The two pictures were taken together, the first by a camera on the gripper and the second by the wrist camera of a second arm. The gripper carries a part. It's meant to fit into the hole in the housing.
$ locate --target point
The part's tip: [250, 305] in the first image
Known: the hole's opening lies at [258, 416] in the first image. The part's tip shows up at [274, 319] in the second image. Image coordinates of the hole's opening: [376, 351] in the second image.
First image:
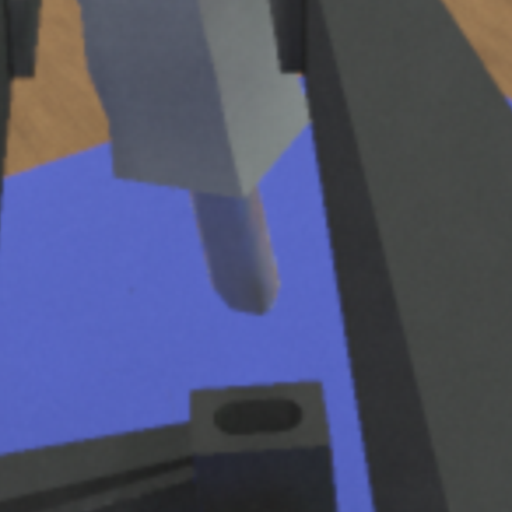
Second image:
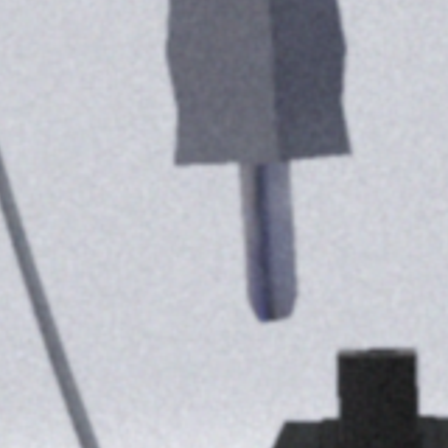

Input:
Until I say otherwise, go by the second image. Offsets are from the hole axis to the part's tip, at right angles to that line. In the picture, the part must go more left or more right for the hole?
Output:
More right

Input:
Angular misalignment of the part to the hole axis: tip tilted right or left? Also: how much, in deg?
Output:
right, 2 degrees

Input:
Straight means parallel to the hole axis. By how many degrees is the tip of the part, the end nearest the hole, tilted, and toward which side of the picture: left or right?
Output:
2° to the right

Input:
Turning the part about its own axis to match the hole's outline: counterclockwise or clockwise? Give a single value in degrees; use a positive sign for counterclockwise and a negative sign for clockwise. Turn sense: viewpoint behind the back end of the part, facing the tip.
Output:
32

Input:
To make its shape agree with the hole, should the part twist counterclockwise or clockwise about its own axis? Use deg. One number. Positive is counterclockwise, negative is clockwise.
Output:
32

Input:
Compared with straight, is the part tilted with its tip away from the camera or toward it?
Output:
It's tilted with its tip away from the camera.

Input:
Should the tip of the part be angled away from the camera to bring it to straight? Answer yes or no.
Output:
no

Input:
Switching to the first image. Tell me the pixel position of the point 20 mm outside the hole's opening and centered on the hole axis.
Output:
[238, 240]

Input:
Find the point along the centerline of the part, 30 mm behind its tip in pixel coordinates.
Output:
[190, 47]

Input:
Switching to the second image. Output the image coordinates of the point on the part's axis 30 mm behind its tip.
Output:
[257, 61]

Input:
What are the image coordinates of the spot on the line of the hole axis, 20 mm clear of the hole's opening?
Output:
[371, 180]

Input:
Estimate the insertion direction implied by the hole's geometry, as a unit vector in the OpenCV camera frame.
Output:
[0.03, 1.00, 0.07]

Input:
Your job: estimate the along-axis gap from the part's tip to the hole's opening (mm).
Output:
4.1 mm

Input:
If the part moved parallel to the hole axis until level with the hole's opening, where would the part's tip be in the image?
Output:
[275, 353]

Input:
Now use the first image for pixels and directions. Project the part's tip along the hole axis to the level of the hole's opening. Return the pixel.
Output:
[253, 338]
